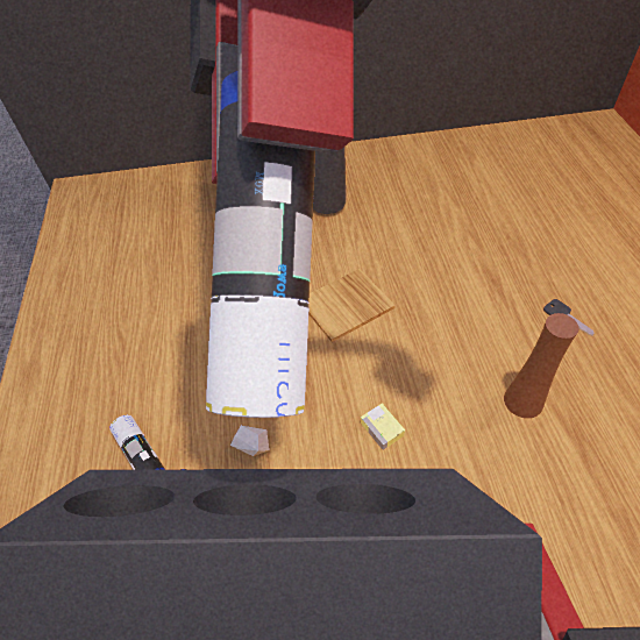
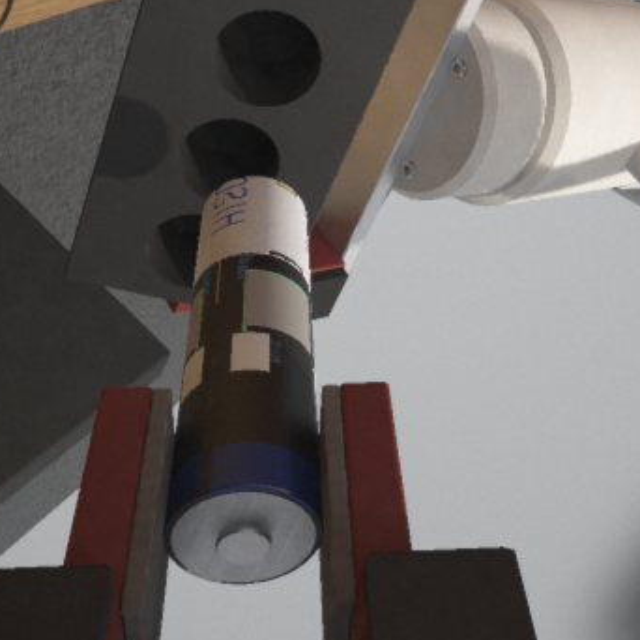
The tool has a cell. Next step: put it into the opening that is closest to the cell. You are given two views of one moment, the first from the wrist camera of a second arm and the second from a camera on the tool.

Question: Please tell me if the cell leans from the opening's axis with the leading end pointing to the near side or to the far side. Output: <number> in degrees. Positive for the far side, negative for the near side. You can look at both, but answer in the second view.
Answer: +2
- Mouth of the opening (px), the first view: (245, 498)
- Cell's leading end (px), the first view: (255, 411)
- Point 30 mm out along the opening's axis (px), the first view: (247, 365)
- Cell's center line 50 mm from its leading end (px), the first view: (266, 181)
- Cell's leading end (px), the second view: (254, 218)
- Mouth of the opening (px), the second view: (228, 162)
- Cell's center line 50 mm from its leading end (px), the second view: (248, 416)
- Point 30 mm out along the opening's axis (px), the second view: (221, 250)
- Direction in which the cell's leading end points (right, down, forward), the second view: [-0.09, -0.49, 0.87]
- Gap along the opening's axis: 20 mm
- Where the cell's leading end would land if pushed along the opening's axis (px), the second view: (256, 161)
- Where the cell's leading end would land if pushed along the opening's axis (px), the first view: (254, 506)
